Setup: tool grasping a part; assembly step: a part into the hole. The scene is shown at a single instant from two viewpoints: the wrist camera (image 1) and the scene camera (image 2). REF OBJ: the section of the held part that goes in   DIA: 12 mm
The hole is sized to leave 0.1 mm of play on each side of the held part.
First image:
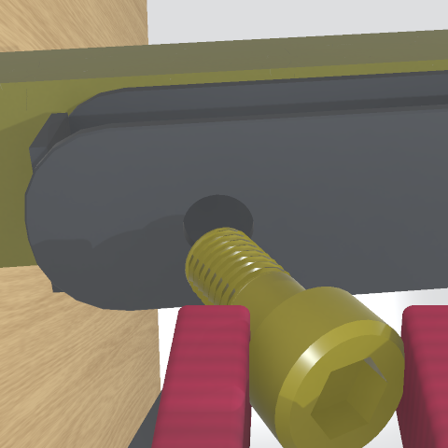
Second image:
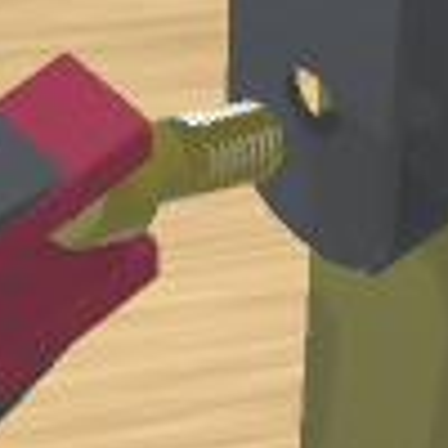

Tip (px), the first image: [218, 260]
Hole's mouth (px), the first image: [218, 226]
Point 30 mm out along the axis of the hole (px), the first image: [216, 336]
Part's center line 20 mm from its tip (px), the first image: [278, 323]
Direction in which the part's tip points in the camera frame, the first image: [-0.48, -0.26, 0.84]
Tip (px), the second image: [255, 140]
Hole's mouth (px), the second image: [312, 104]
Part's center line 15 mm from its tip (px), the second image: [181, 157]
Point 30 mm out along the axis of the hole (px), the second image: [153, 207]
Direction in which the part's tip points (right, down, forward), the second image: [0.62, -0.10, 0.78]
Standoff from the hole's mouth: 10.9 mm
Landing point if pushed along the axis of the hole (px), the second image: [312, 104]
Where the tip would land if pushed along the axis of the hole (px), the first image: [218, 226]
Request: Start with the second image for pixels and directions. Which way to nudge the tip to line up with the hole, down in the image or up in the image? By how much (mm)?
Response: 0.0 mm
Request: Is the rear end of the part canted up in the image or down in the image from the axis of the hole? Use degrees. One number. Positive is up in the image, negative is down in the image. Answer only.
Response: 15
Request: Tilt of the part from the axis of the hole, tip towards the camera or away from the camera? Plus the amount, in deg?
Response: 20 degrees away
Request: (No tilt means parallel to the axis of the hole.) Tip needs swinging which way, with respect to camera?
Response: Toward the camera.
